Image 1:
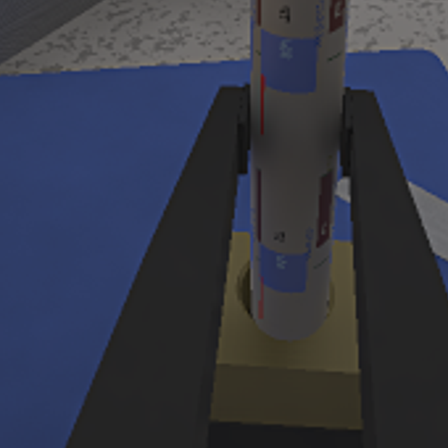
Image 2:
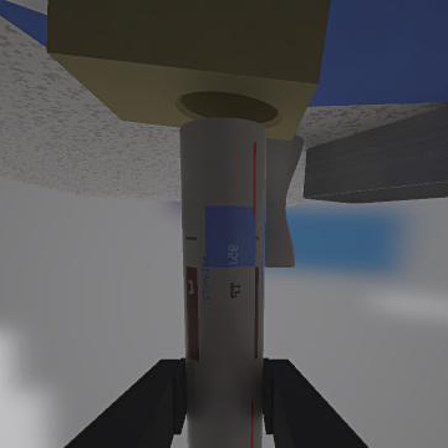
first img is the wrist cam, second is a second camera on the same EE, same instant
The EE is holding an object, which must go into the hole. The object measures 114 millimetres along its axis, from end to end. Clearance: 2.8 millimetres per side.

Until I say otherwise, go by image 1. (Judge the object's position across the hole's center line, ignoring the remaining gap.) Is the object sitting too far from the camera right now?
No
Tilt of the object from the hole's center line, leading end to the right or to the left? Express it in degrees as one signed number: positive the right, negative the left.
7
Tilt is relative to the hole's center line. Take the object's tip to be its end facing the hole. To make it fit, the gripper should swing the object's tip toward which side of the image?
Left
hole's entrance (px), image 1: (286, 289)
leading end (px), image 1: (289, 305)
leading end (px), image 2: (223, 131)
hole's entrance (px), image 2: (229, 113)
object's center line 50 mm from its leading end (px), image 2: (224, 322)
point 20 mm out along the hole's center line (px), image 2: (221, 186)
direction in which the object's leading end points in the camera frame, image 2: [0.00, -0.98, -0.17]
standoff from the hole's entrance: 8.1 mm
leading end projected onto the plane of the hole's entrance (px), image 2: (226, 97)
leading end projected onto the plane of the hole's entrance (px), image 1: (285, 324)
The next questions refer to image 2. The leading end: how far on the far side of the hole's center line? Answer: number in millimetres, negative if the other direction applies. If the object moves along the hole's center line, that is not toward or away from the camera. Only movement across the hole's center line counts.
-12.1
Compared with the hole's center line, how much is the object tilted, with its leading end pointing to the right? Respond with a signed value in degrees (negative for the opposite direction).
-7
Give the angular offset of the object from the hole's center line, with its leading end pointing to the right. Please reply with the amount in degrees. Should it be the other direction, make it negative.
-7
